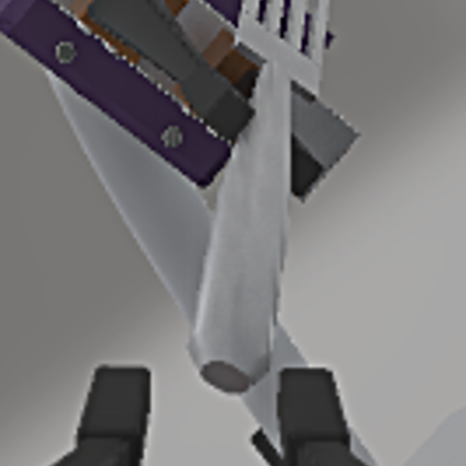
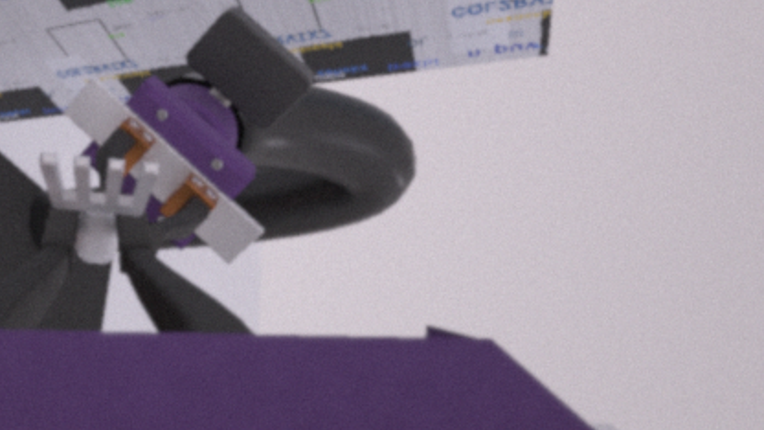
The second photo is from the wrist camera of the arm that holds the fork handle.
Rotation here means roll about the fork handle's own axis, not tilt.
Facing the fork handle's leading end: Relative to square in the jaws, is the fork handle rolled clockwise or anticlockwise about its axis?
Anticlockwise

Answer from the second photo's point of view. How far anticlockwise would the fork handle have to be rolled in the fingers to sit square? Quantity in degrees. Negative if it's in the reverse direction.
5

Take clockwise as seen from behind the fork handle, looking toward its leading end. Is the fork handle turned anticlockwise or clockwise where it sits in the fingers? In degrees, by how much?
Clockwise, 5°
